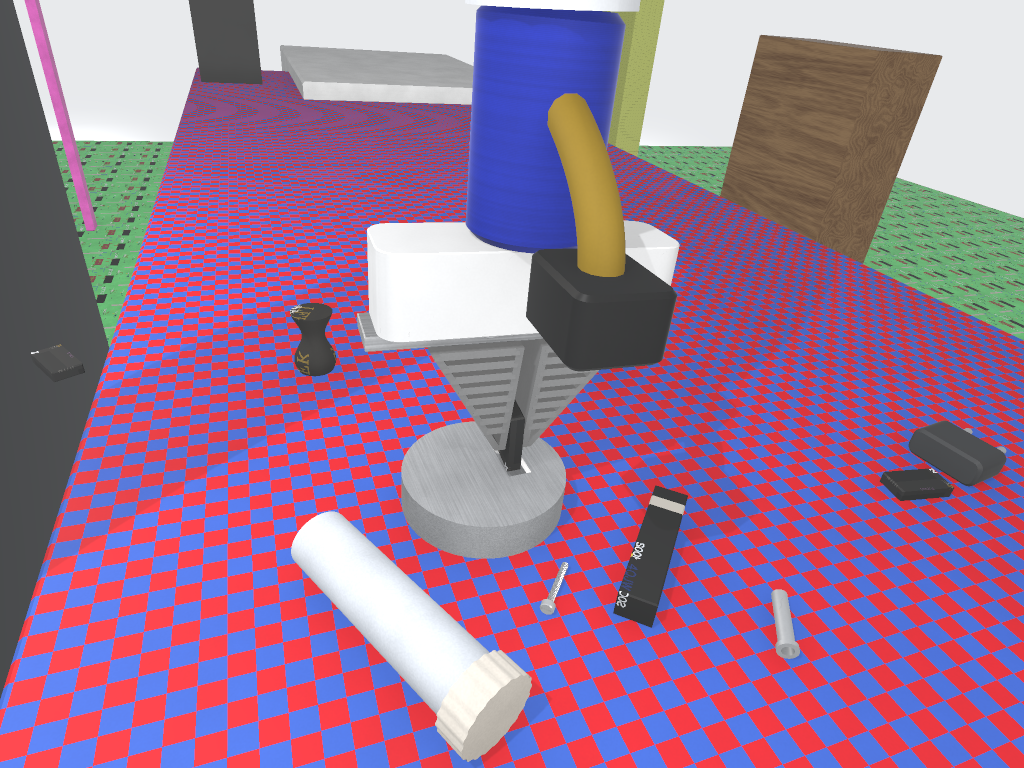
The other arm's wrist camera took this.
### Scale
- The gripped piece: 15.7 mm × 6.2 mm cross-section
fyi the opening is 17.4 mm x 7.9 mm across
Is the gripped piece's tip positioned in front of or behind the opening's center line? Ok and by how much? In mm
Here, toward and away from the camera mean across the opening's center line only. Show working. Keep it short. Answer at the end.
Leading end at (508, 459), opening at (511, 460)
Gap along the axis ≈ 3.3 mm
Pushed straight in, it lands at (507, 465)
Its miss has a component of 4.8 px toward the viewer
Scale that way ≈ 1.35 px/mm
Offset = 4.8 / 1.35 = 3.6 mm
So: In front, 3.6 mm
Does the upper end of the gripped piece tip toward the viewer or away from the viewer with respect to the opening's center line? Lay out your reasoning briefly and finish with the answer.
Leading end at (508, 459)
20 mm back along its center line: (511, 426)
If it were straight, that would be at (511, 423)
The difference has a component of 2.8 px toward the viewer
At about 1.3 px/mm, that's 2.8 / 1.3 = 2.2 mm
Its upper end leans asin(2.2 / 20) = 6° that way, so its leading end points away from the viewer
So: Toward
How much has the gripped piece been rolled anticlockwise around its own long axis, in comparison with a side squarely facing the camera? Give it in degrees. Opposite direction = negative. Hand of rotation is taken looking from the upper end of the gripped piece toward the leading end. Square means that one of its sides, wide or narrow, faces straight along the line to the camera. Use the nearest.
21
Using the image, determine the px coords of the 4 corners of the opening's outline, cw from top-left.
(497, 451), (512, 448), (526, 470), (510, 473)
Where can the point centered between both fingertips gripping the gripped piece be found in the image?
(508, 440)
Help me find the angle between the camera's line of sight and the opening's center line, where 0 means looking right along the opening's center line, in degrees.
52 degrees
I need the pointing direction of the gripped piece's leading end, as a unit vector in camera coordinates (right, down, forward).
[-0.06, 0.79, 0.61]
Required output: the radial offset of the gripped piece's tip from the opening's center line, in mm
3.9 mm
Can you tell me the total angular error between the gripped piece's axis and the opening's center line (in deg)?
6 degrees
